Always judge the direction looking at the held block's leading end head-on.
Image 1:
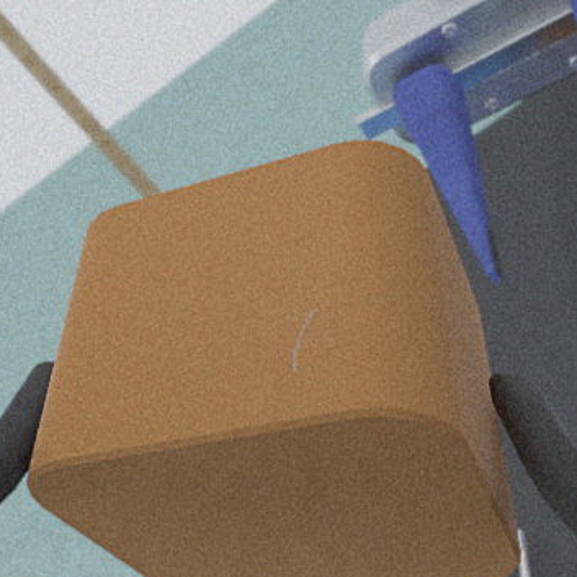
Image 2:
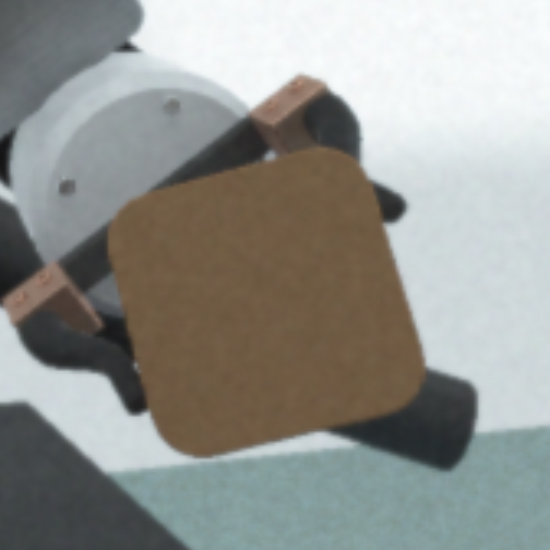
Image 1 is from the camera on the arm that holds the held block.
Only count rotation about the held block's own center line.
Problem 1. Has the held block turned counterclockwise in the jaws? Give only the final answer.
No
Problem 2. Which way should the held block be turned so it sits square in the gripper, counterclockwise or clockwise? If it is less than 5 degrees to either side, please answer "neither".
Counterclockwise
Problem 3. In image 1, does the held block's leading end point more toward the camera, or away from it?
Away
